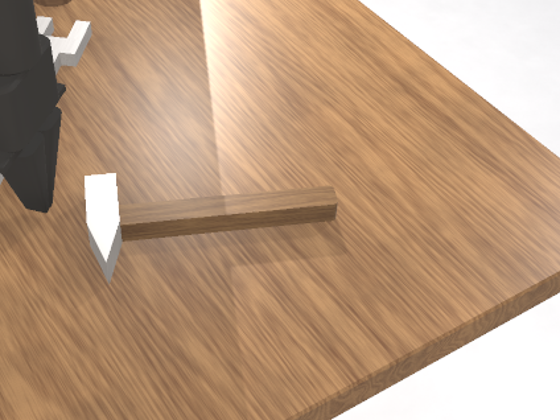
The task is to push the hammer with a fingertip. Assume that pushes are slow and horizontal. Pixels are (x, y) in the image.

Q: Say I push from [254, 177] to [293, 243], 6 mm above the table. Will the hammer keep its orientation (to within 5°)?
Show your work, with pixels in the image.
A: In the image, it goes mostly down.
The center of mass is at [117, 218]. Projected to the push's height, it's at [117, 223].
The push's line passes right of the center of mass.
Pushing down, right of the center of mass, turns it clockwise.
Answer: No
